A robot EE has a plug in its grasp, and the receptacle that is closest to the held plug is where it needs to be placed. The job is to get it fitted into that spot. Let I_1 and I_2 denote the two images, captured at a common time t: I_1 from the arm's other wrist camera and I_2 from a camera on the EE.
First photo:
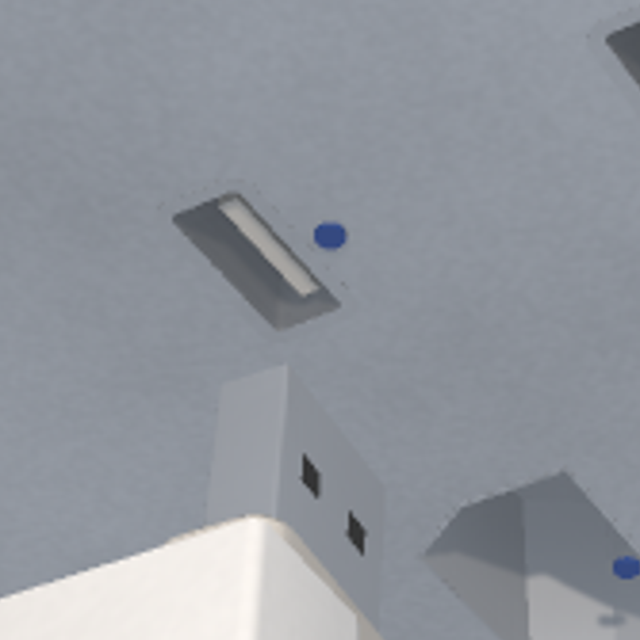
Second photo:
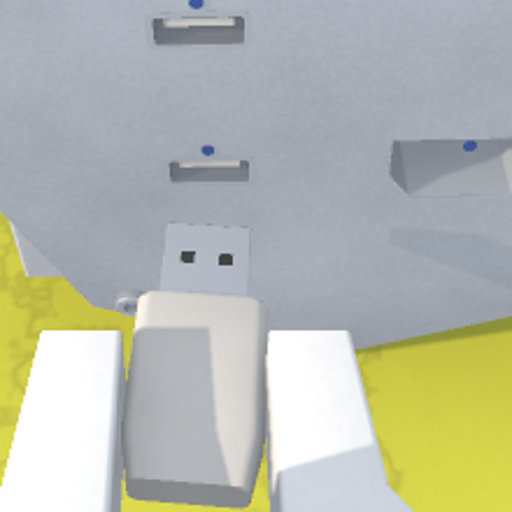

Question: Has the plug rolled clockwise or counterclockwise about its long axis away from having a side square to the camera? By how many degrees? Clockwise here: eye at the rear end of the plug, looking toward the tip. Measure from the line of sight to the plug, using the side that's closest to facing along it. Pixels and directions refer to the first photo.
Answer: Counterclockwise, 32 degrees

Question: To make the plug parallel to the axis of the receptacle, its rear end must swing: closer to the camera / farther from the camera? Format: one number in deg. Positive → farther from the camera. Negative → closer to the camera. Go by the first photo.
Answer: +2

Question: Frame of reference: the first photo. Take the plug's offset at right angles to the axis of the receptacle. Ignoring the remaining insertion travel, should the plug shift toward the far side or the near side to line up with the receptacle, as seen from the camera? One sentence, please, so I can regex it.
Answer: It should shift toward the far side.

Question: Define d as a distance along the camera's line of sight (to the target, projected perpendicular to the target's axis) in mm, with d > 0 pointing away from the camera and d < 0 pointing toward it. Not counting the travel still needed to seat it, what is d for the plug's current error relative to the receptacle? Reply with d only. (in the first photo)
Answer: -1.6

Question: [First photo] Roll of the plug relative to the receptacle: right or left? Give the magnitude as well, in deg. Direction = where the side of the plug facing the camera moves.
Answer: Right, 3 degrees
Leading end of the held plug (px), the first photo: [304, 435]
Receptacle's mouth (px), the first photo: [257, 262]
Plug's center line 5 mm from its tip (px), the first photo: [298, 505]
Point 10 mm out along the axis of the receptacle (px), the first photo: [250, 390]
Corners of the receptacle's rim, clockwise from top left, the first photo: [168, 217], [236, 188], [344, 306], [277, 332]
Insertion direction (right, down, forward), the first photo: [0.03, -0.64, 0.77]
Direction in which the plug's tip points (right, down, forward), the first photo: [0.07, -0.61, 0.79]
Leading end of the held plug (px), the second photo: [209, 233]
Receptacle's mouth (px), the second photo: [209, 171]
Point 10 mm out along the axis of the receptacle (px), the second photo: [208, 223]
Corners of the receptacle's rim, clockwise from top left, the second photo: [168, 161], [248, 160], [249, 181], [171, 182]
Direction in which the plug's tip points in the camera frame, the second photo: [0.08, -0.67, 0.73]
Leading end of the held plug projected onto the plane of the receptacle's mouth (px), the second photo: [211, 156]
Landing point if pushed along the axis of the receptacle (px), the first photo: [310, 247]

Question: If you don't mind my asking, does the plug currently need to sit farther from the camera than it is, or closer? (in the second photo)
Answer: farther
